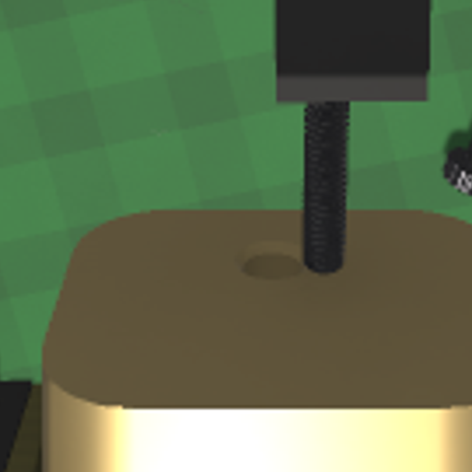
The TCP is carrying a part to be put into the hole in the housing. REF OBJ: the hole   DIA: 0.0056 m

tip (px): (323, 260)
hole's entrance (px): (272, 259)
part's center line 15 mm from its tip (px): (327, 110)
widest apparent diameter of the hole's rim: 60 px
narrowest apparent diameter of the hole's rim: 30 px
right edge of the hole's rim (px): (303, 259)
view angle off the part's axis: 52.4°
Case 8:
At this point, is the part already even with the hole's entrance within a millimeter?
yes
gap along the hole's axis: 0.5 mm
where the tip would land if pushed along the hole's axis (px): (323, 266)
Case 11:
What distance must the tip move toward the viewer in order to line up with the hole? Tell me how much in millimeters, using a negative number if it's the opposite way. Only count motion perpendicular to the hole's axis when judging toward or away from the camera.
-1.1
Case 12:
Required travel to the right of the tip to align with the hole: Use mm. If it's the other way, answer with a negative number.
-4.6
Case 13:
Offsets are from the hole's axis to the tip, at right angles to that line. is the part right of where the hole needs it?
yes
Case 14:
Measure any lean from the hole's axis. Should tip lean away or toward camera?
toward
